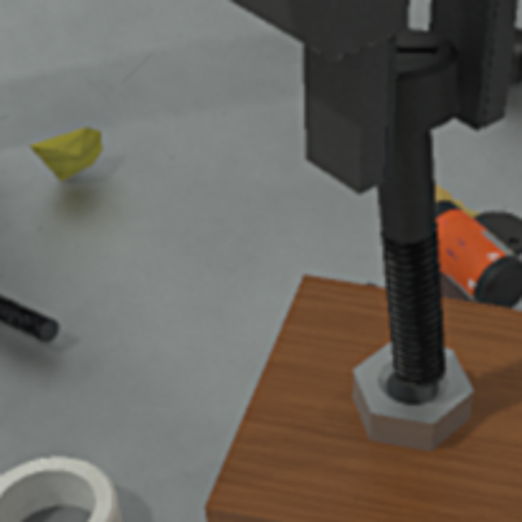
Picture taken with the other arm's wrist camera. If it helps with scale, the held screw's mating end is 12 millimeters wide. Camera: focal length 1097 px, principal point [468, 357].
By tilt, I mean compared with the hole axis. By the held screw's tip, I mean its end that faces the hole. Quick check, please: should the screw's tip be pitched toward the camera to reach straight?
No
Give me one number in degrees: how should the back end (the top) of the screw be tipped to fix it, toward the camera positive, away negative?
+6°
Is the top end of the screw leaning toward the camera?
No
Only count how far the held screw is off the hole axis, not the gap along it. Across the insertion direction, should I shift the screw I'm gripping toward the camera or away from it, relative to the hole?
I should shift it away from the camera.
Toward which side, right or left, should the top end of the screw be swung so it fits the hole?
right
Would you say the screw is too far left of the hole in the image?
No
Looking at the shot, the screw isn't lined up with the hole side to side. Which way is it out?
Right
